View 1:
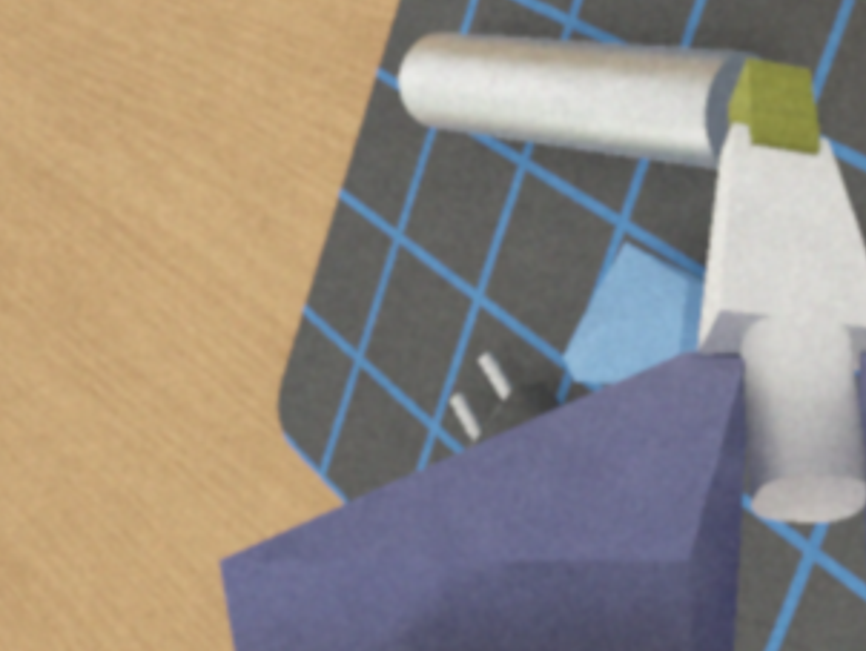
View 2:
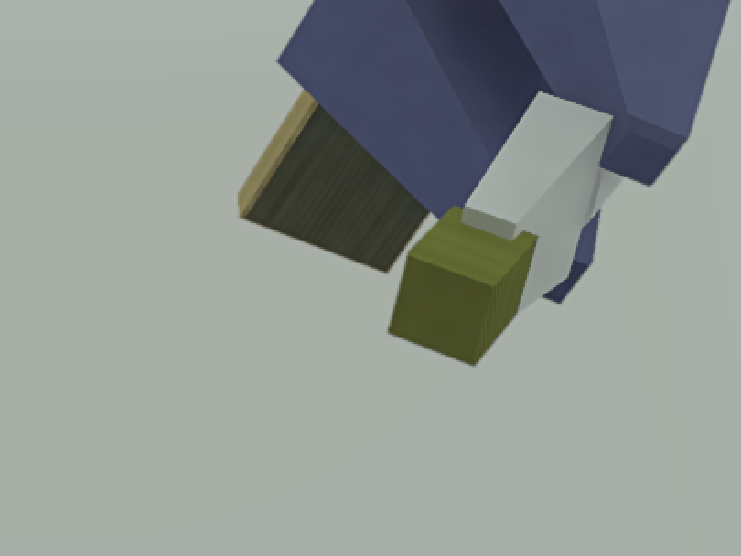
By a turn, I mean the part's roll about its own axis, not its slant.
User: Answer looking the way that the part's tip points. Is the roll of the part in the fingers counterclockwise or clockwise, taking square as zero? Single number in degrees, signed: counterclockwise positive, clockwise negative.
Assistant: -19
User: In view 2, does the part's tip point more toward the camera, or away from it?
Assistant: Toward
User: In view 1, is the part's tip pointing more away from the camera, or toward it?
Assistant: Away
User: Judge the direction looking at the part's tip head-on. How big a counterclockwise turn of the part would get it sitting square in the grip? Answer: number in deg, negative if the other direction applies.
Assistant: -19
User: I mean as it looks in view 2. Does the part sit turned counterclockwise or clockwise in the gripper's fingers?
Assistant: Counterclockwise
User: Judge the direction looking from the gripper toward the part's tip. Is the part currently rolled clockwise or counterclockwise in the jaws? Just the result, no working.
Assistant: Clockwise
